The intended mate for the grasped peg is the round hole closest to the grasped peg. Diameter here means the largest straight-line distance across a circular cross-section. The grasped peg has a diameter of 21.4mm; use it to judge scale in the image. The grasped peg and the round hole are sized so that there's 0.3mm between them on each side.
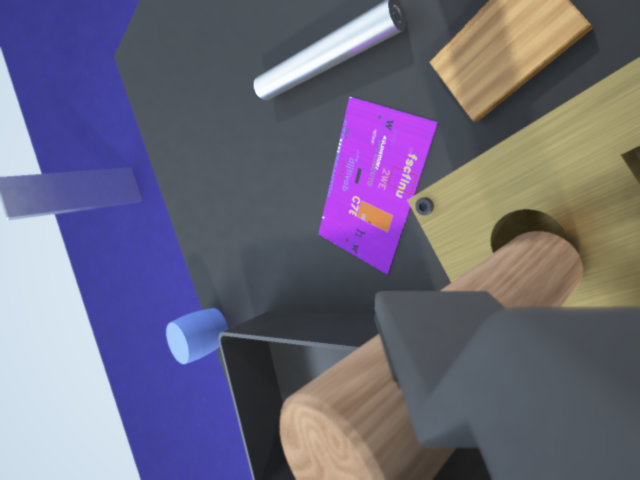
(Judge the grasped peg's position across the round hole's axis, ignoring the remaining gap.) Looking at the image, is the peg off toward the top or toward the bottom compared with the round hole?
It's off toward the bottom of the image.
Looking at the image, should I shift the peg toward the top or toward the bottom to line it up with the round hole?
Shift it toward the top of the image.
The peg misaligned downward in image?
Yes
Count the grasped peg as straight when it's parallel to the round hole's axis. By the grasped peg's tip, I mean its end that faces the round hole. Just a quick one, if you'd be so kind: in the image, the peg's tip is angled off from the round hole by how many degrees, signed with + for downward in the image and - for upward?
-4°
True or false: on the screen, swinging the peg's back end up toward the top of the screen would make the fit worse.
False
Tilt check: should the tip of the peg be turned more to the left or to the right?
left
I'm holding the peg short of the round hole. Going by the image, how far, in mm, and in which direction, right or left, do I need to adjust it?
5.5 mm, left
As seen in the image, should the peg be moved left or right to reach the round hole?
Left
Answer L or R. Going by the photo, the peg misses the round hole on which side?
R
